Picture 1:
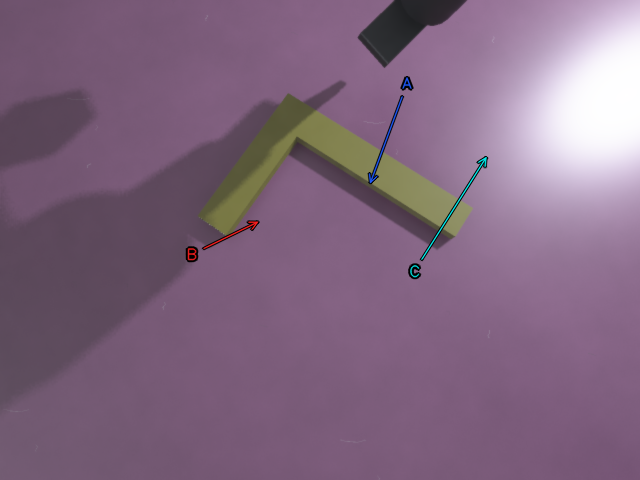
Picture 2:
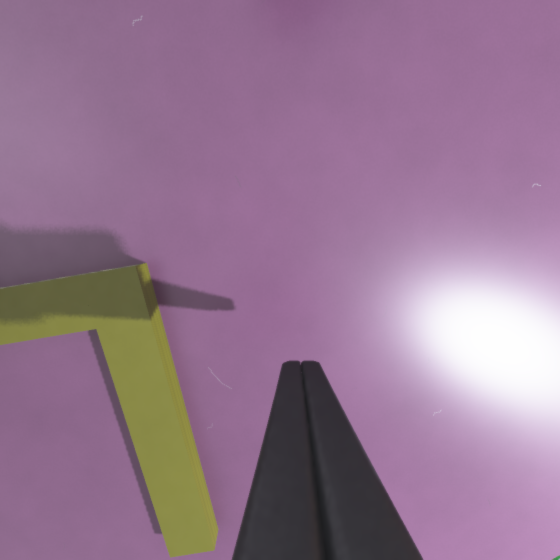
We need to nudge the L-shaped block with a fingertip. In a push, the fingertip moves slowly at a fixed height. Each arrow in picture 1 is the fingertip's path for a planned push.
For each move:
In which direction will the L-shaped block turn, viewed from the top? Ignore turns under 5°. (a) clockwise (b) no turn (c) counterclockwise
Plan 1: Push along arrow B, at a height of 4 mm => b
